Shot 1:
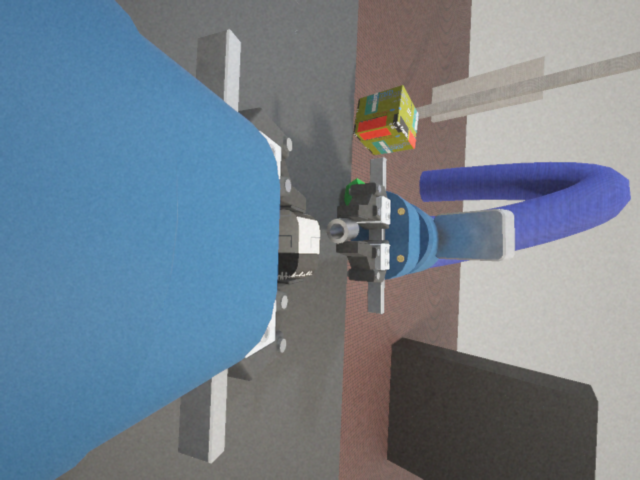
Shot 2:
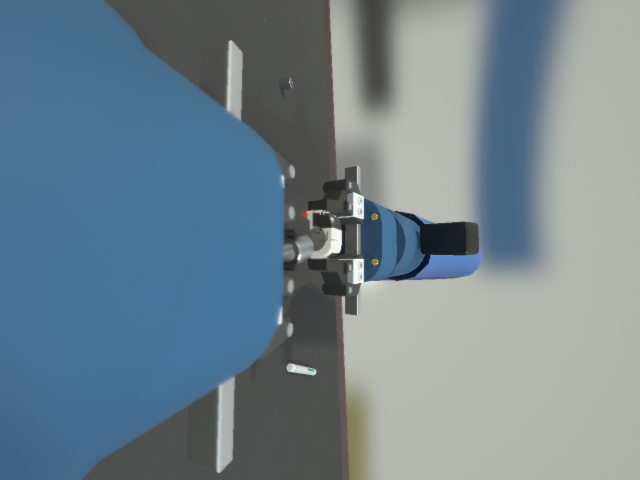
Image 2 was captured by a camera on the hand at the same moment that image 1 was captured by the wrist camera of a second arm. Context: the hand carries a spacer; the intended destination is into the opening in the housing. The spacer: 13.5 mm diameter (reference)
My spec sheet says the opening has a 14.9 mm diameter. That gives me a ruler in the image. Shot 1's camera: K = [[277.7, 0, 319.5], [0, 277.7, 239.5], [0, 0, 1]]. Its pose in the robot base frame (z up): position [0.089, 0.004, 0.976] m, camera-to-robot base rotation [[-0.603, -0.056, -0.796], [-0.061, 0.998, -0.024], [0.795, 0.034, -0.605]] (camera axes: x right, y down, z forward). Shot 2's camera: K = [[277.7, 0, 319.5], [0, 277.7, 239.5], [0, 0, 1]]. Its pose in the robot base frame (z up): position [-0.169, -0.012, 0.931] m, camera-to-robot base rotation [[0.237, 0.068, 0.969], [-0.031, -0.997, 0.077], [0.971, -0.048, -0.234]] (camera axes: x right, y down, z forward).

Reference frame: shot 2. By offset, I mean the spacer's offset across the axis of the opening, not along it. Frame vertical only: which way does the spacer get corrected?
Toward the top
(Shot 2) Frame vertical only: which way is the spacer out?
Toward the bottom
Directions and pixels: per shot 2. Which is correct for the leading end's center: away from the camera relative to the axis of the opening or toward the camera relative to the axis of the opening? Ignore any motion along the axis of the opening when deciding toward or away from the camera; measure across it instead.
Toward
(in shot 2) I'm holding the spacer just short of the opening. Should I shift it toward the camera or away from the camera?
I should shift it away from the camera.
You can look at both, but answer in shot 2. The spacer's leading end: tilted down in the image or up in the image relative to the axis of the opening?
Up
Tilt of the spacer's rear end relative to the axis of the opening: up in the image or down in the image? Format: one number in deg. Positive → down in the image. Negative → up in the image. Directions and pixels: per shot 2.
10
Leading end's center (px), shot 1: (337, 231)
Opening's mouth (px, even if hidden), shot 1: (298, 239)
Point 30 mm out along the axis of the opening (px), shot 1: (329, 242)
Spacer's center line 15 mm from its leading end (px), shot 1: (348, 228)
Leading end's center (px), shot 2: (300, 247)
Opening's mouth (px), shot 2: (314, 238)
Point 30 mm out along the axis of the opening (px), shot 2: (292, 234)
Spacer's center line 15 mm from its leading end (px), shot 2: (286, 251)
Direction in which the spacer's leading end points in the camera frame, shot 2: [0.35, -0.11, 0.93]
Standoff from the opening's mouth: 30 mm
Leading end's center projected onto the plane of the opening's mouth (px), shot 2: (321, 249)
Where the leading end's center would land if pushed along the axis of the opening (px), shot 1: (307, 226)
